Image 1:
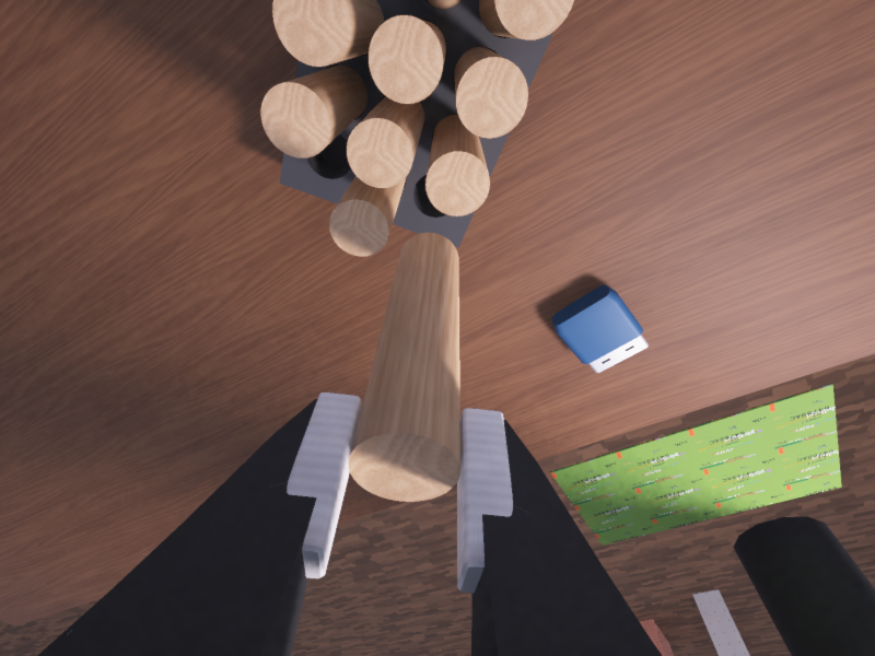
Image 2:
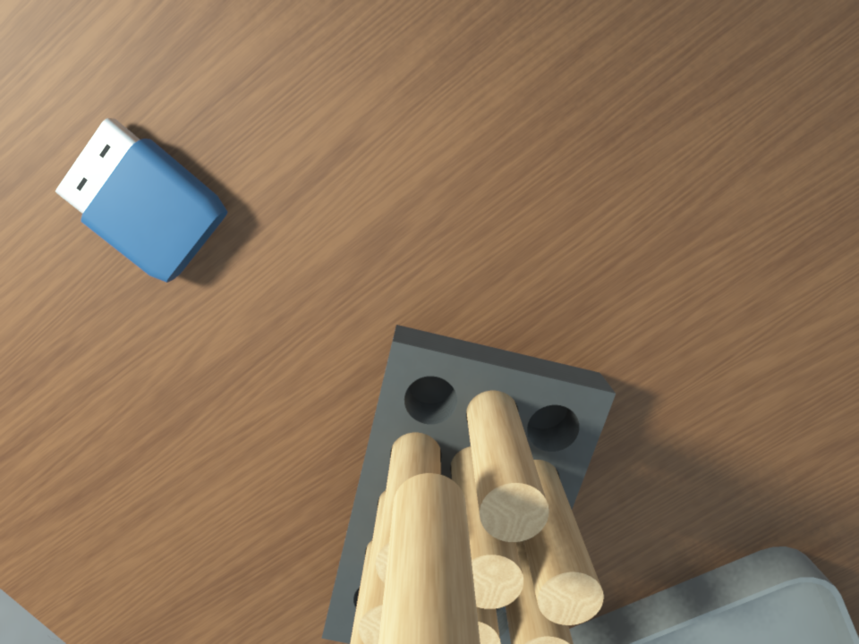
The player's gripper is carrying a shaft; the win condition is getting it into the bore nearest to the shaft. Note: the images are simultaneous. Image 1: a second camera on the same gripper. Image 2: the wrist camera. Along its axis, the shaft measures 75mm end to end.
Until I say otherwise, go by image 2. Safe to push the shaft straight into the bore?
Yes. It's lined up and straight, so slide it straight in.
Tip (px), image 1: (429, 260)
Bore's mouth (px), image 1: (435, 195)
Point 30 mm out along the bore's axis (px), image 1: (433, 222)
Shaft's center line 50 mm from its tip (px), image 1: (416, 368)
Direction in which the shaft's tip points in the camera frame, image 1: [0.04, -0.59, 0.81]
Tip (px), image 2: (429, 504)
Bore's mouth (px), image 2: (430, 400)
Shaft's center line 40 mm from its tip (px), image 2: (429, 636)
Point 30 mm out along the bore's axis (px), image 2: (429, 442)
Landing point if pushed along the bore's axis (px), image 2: (431, 400)
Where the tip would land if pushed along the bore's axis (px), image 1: (435, 195)
